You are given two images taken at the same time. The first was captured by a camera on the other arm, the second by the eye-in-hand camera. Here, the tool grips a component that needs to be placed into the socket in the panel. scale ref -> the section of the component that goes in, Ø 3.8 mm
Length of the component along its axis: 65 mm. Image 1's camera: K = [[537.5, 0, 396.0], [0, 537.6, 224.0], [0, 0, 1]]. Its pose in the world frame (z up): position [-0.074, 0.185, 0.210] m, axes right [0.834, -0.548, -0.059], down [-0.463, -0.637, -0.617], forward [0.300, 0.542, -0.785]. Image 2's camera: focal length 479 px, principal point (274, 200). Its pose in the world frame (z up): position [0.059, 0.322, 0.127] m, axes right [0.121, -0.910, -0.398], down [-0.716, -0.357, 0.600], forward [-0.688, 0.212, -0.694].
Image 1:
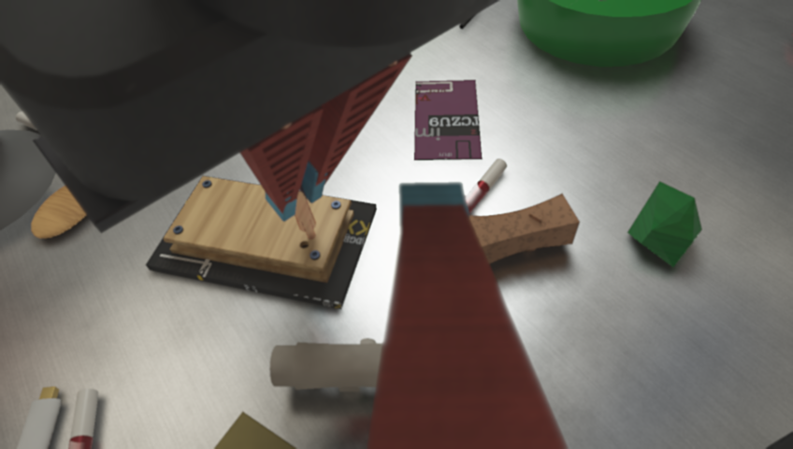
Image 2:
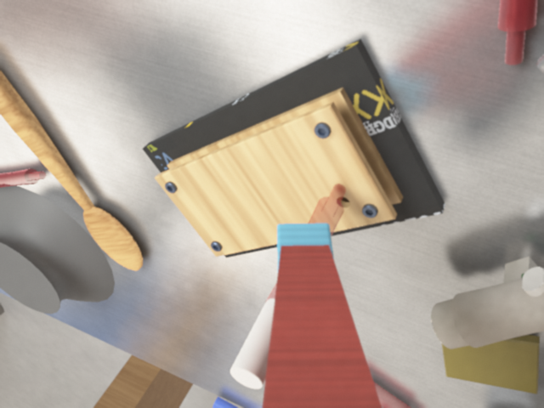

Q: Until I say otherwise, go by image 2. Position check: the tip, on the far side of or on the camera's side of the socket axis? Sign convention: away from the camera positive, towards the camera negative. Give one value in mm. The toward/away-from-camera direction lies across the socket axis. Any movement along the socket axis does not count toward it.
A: -4.7
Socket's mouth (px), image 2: (343, 202)
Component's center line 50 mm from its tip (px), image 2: (274, 321)
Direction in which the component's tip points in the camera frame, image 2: [0.40, -0.63, 0.66]
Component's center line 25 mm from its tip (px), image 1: (298, 201)
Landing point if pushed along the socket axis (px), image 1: (311, 236)
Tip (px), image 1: (311, 236)
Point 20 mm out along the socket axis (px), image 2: (321, 245)
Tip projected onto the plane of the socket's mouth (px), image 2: (340, 188)

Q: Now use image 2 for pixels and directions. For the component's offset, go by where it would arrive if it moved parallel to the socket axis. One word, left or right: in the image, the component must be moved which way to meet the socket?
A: right

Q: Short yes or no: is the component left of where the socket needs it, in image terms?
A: Yes
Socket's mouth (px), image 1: (304, 244)
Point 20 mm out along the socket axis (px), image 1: (295, 216)
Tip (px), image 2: (340, 188)

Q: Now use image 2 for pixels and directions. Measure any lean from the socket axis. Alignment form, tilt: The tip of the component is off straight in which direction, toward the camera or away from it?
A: The tip is off straight by 2° toward the camera.

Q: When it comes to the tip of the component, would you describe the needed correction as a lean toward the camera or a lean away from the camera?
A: Away
